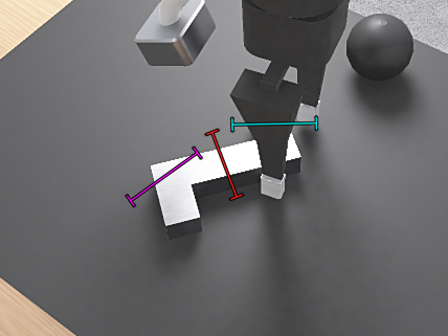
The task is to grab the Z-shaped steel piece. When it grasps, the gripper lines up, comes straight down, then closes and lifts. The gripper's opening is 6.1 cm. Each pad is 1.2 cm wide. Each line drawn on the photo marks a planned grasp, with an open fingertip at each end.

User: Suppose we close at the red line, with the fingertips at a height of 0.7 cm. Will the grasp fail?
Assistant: No
